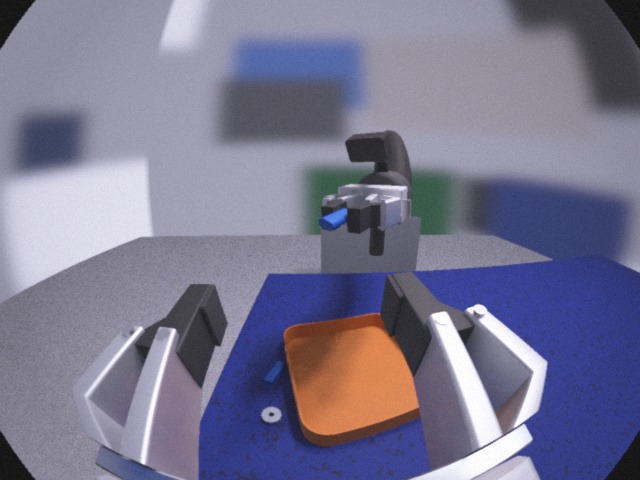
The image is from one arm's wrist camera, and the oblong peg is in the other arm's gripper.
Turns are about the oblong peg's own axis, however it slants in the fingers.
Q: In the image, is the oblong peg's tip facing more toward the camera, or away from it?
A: Toward
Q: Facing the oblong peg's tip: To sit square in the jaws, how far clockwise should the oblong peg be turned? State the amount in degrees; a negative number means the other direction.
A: -24
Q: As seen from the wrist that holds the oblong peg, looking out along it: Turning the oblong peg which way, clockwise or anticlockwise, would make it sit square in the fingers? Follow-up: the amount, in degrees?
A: Clockwise, 24°
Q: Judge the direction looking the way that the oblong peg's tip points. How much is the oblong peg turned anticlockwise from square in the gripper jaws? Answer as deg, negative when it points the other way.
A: 24
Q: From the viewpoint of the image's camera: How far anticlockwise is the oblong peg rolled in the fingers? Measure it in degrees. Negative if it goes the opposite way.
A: -24
